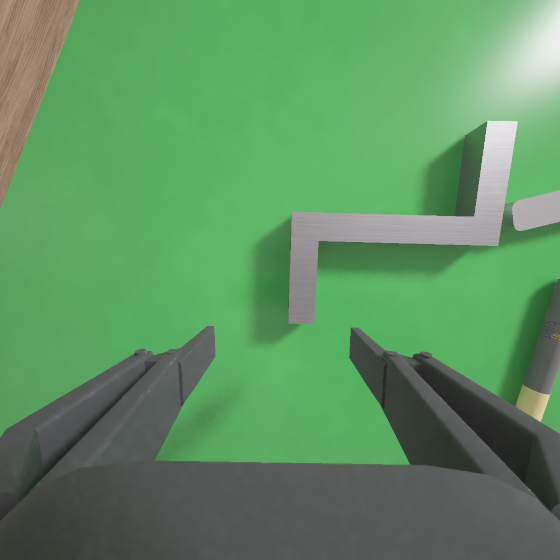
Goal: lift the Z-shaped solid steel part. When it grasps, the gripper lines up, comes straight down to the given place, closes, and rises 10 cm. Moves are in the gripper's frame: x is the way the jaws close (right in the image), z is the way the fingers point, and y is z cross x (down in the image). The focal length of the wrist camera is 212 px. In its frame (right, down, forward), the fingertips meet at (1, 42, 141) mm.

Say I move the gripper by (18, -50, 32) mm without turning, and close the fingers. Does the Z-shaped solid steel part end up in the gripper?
No.

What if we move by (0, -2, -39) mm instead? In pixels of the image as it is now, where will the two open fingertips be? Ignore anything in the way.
(189, 371) and (375, 373)

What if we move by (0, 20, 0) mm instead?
(216, 369) and (348, 371)
